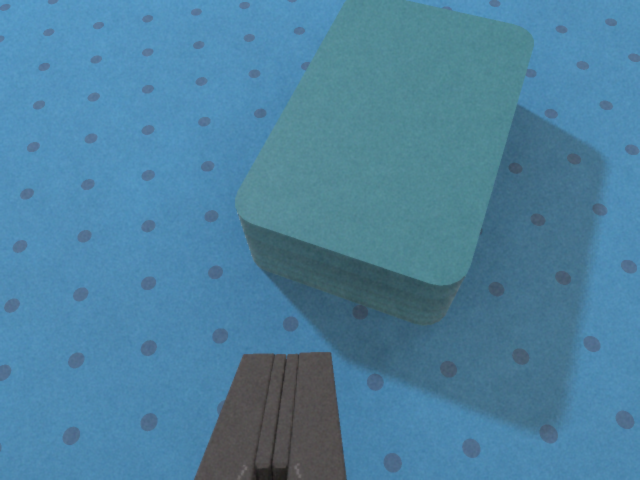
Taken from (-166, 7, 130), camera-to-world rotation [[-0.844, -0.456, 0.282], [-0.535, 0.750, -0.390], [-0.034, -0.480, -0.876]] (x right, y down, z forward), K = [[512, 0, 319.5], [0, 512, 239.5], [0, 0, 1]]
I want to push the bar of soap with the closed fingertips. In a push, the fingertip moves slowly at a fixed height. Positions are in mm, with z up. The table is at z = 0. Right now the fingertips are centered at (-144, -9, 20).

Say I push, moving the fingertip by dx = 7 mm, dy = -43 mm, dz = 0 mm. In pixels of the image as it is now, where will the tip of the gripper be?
(360, 219)

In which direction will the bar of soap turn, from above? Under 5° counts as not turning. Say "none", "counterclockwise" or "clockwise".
none
